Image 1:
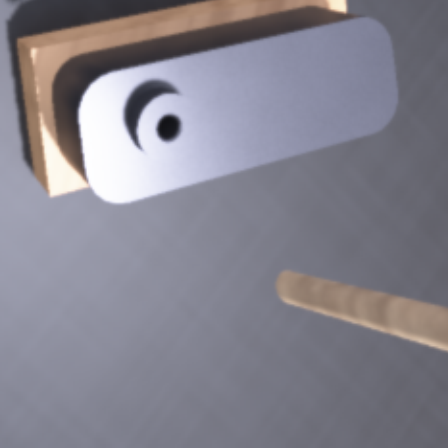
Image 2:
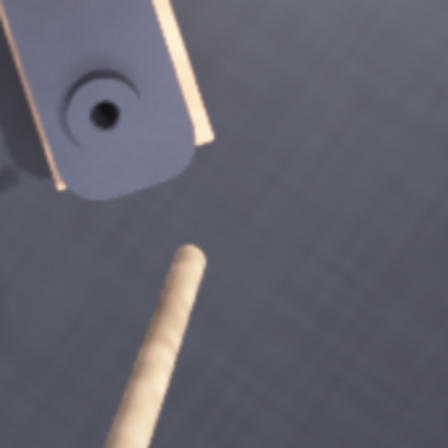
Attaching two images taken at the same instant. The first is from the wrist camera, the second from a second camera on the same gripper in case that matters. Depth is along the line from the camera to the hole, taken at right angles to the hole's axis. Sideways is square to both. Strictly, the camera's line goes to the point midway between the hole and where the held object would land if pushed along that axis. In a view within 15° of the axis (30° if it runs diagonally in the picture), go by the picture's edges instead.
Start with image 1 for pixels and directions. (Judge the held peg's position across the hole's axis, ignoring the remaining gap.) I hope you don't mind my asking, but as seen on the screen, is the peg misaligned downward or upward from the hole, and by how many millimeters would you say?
Downward, 9.3 mm
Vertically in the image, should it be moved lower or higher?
Higher
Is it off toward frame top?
No
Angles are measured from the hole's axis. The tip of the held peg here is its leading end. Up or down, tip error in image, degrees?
Down 15.2°
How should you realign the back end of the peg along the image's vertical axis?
Tilt it down
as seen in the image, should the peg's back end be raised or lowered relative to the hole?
it should be lowered.
